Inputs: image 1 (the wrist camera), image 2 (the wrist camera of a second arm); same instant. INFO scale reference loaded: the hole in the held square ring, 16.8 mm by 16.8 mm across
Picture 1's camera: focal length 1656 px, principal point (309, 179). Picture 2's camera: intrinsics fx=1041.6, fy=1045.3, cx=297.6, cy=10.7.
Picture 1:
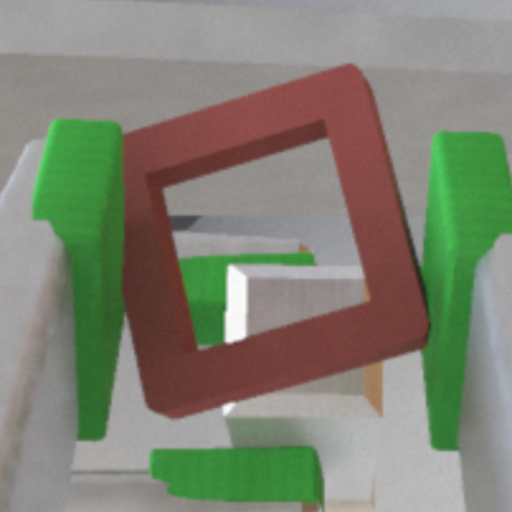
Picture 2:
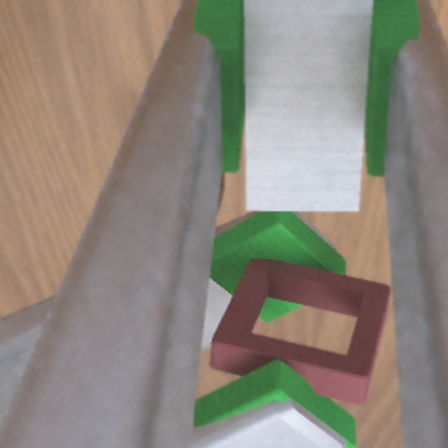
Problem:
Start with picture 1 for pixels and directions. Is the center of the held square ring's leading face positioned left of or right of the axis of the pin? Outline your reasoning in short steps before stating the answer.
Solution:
Leading end at (269, 248), pin at (304, 335)
Gap along the axis ≈ 26.1 mm
Pushed straight on, it lands at (278, 324)
Its miss has a component of 26.1 px left
Scale that way ≈ 9.57 px/mm
Offset = 26.1 / 9.57 = 2.7 mm
So: left

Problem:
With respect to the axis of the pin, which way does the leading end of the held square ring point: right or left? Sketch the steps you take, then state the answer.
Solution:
Leading end at (269, 248)
10 mm back along its center line: (239, 222)
If it were straight, that would be at (265, 212)
The difference has a component of 25.9 px left
At about 11.89 px/mm, that's 25.9 / 11.89 = 2.2 mm
Its tail end leans asin(2.2 / 10) = 13° that way, so its leading end points right
So: right

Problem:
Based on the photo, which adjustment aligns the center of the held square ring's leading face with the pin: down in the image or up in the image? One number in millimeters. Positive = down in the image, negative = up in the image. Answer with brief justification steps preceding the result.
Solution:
Leading end at (269, 248), pin at (304, 335)
Gap along the axis ≈ 26.1 mm
Pushed straight on, it lands at (278, 324)
Its miss has a component of 11.7 px up in the image
Scale that way ≈ 9.29 px/mm
Offset = 11.7 / 9.29 = 1.3 mm
So: 1.3

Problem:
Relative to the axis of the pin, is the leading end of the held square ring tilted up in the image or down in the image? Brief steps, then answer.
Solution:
Leading end at (269, 248)
10 mm back along its center line: (239, 222)
If it were straight, that would be at (265, 212)
The difference has a component of 9.1 px down in the image
At about 11.27 px/mm, that's 9.1 / 11.27 = 0.8 mm
Its tail end leans asin(0.8 / 10) = 5° that way, so its leading end points up in the image
So: up

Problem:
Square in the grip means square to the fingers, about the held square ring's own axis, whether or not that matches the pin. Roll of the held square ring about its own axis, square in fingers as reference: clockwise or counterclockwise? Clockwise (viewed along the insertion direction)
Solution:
counterclockwise

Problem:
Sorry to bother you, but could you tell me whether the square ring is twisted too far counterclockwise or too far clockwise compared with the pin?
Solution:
Counterclockwise
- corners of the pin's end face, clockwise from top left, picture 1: (246, 277), (364, 279), (363, 395), (242, 393)
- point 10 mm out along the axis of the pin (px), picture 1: (302, 309)
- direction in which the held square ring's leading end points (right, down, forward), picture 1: [0.23, 0.26, 0.94]
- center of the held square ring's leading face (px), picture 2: (306, 311)
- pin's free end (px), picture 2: (301, 182)
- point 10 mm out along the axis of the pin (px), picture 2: (300, 229)
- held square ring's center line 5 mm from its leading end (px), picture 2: (302, 336)
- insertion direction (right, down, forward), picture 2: [0.02, -0.83, -0.55]
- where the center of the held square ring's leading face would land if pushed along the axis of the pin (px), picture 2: (309, 195)

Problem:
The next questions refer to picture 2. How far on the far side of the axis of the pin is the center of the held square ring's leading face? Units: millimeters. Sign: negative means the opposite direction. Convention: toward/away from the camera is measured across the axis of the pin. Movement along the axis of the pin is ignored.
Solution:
-2.7

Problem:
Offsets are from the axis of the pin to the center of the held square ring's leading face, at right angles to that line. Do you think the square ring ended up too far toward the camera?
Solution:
Yes
